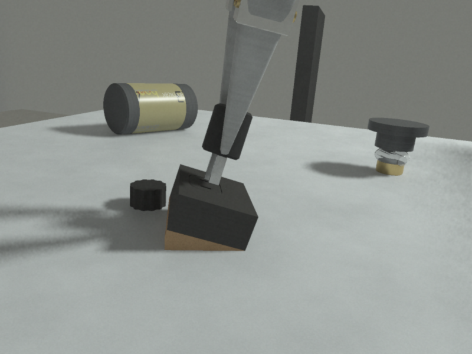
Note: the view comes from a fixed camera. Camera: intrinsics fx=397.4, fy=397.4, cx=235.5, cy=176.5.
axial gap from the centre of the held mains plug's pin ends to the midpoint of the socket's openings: 2 mm
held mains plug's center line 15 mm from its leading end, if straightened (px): (218, 159)
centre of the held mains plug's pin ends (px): (210, 182)

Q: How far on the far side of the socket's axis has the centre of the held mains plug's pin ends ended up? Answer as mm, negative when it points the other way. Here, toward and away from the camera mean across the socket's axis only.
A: 0
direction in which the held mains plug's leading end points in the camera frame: [-0.31, 0.95, 0.07]

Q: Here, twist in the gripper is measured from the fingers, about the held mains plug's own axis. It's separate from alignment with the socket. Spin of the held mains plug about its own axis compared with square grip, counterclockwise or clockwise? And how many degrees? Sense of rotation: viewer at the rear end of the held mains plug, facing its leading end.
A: counterclockwise, 4.0°

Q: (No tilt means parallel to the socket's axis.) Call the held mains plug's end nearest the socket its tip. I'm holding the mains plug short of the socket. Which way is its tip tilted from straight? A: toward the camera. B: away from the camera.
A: A

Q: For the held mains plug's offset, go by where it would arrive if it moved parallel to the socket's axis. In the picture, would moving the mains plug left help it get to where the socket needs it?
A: Yes

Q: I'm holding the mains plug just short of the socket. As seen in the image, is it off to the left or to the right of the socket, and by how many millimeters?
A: To the right, 3 mm
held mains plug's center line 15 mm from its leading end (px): (218, 159)
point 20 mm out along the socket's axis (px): (215, 154)
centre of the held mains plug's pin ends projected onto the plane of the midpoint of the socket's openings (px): (209, 185)
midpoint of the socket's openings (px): (205, 184)
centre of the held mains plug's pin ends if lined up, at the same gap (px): (206, 181)

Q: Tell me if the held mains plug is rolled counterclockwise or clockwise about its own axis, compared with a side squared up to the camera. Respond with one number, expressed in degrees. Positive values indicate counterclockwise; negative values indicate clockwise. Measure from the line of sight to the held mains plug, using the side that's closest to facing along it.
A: 15.4

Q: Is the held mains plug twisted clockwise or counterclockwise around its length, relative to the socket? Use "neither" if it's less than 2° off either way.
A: counterclockwise
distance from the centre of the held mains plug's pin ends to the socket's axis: 3 mm
